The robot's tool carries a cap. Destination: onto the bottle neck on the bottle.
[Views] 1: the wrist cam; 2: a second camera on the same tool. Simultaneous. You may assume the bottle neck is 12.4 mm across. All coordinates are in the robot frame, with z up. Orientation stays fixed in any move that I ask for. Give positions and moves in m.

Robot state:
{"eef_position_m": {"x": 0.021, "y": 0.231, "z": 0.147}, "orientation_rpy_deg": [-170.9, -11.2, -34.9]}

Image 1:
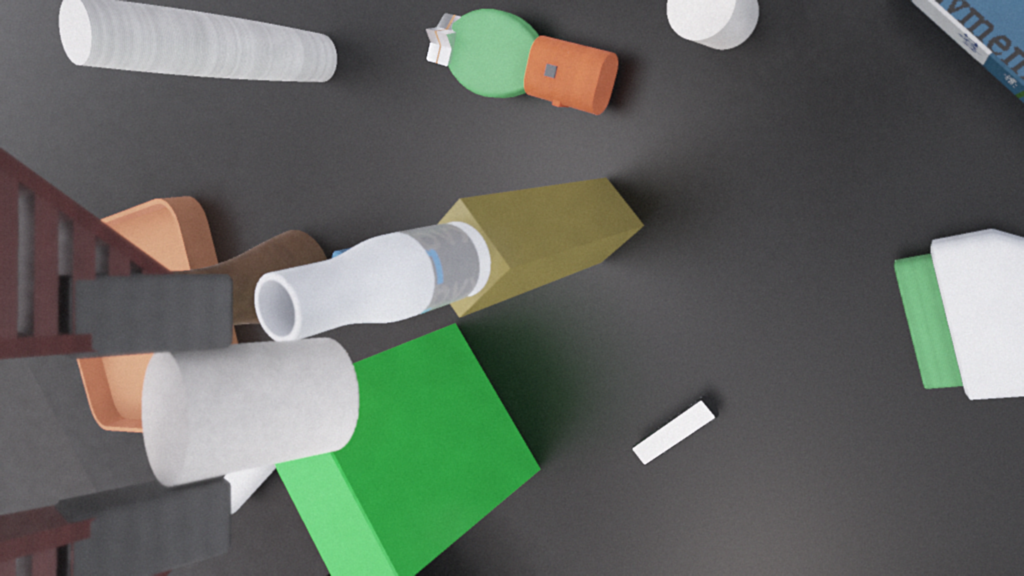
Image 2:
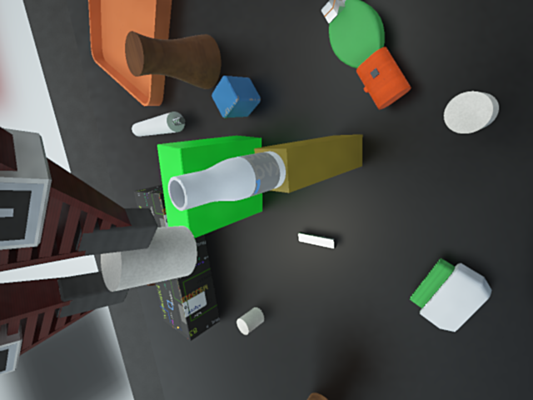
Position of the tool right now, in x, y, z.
{"x": 0.021, "y": 0.231, "z": 0.147}

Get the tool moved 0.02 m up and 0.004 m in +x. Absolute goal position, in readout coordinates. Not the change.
{"x": 0.025, "y": 0.231, "z": 0.167}

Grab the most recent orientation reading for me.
[-170.9, -11.2, -34.9]

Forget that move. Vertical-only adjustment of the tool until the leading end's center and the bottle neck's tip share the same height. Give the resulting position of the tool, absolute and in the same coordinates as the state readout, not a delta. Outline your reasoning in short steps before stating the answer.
Now at {"x": 0.021, "y": 0.231, "z": 0.147}
Move by {"x": 0.000, "y": 0.000, "z": -0.004}
x: 0.021 + 0.000 = 0.021
y: 0.231 + 0.000 = 0.231
z: 0.147 - 0.004 = 0.143
Answer: {"x": 0.021, "y": 0.231, "z": 0.143}
